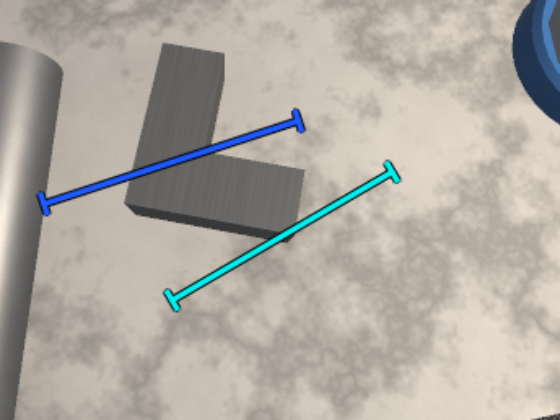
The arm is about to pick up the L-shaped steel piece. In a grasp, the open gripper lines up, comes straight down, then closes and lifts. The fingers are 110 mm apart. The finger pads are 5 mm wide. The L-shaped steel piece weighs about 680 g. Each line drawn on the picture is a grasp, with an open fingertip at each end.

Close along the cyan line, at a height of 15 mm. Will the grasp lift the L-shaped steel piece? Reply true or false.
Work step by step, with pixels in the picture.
Open fingertips: [172, 300] and [392, 171]
Way in: clear.
The fingers overlap it by 12 mm from their tips.
They meet a corner or a slope.
That's too steep for friction to hold.
Answer: false
